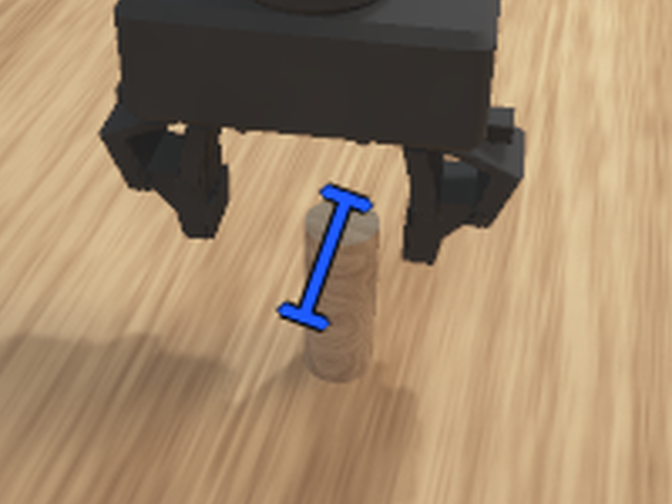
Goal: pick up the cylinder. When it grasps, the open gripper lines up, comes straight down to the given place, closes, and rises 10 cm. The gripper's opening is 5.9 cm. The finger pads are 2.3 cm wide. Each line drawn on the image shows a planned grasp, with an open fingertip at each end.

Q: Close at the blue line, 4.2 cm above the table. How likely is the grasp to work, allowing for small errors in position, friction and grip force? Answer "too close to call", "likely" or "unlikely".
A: likely
